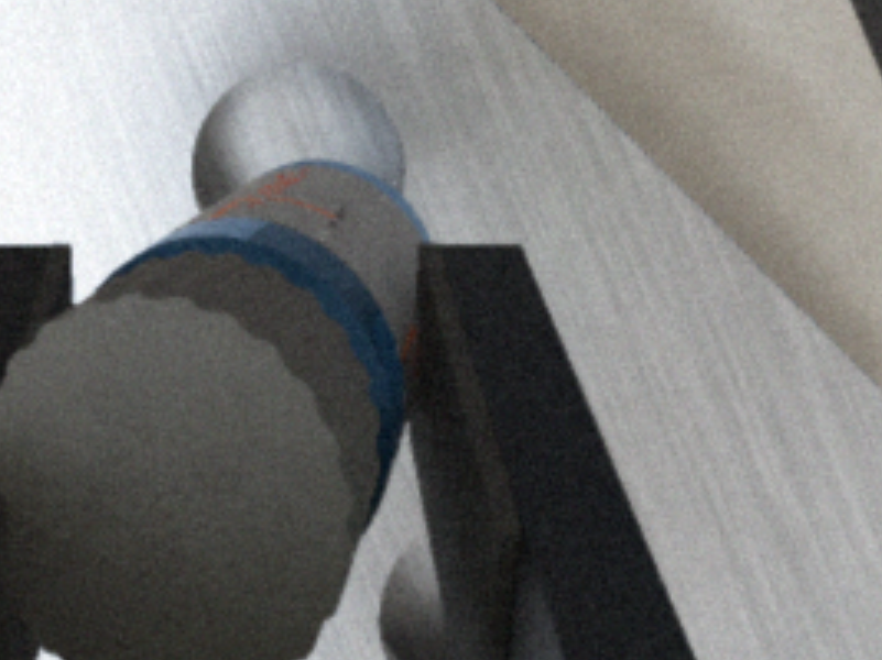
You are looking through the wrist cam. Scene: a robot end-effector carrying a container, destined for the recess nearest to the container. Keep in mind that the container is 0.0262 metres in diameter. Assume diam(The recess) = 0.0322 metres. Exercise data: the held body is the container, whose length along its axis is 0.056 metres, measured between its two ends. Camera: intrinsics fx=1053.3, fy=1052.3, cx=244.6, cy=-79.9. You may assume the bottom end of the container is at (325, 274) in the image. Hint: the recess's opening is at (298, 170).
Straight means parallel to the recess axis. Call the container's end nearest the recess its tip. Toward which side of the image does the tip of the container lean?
Right
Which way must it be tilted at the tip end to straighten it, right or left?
left
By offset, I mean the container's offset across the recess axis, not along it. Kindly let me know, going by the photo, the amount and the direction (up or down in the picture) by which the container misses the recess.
Down, 3.0 mm
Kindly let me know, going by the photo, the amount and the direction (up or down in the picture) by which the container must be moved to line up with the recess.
Up, 3.0 mm
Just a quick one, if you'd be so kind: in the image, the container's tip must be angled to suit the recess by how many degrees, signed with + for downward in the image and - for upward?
-4°
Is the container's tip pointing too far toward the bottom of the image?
Yes
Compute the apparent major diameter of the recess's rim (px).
216
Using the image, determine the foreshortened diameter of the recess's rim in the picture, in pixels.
213
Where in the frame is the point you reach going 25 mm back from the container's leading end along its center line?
(272, 343)
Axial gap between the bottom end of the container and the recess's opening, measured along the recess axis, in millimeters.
Hard to tell when looking along the axis: about 29 to 46 mm. A side view would help.
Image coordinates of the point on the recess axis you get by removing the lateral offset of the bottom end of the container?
(323, 248)
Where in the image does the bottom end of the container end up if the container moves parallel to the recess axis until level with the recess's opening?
(299, 190)
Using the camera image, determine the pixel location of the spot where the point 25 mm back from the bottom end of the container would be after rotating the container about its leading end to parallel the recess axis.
(353, 366)
